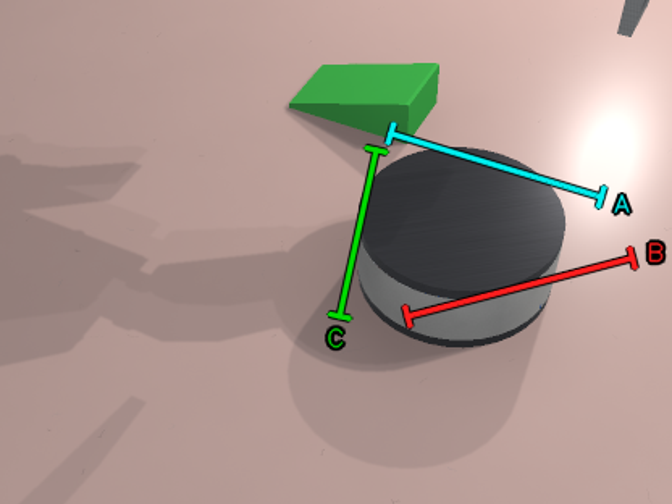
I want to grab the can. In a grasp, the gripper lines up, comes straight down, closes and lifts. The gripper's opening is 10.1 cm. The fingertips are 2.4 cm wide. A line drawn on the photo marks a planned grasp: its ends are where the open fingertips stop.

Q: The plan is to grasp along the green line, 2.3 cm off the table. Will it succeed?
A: No.
